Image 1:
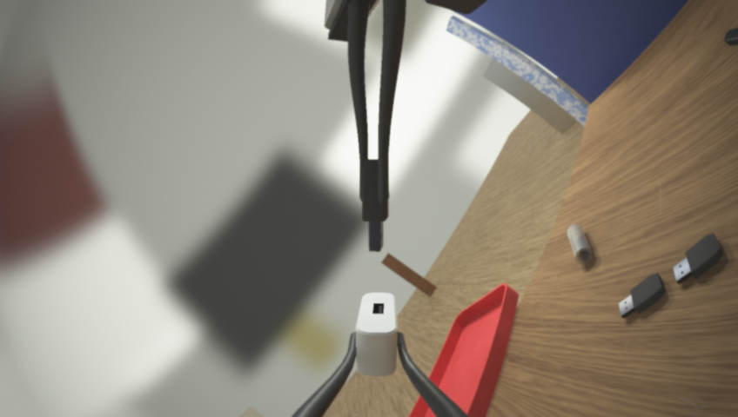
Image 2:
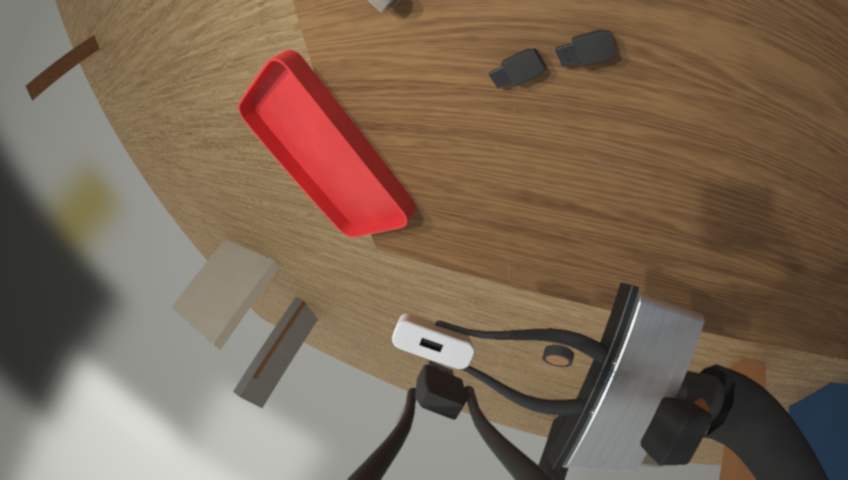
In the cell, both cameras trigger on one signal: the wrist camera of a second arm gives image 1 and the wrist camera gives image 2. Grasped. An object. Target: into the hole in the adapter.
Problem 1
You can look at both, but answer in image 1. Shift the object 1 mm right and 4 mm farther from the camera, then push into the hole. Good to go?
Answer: No. Twist the object 5 deg counterclockwise, as seen from its back end. Then make that move, and slide it straight in.
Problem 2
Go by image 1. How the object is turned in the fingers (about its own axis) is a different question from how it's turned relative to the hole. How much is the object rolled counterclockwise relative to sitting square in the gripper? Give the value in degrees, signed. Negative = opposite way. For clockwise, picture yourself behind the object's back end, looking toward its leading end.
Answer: -28
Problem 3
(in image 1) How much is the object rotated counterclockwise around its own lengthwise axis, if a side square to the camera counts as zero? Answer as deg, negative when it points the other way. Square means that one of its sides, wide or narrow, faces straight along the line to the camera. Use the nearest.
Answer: -7
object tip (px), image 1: [376, 248]
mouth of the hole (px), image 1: [378, 308]
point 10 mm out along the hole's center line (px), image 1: [378, 287]
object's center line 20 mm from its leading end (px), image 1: [376, 199]
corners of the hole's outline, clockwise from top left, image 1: [373, 302], [384, 303], [383, 314], [372, 313]
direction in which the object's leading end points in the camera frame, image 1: [0.00, 1.00, 0.05]
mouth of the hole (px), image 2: [431, 345]
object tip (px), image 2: [439, 368]
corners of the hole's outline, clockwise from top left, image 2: [421, 337], [443, 344], [440, 352], [418, 345]
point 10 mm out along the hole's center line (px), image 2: [431, 351]
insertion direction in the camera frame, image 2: [0.01, 0.02, 1.00]
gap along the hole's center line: 28 mm
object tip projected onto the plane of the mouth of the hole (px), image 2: [437, 349]
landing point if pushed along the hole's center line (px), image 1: [376, 311]
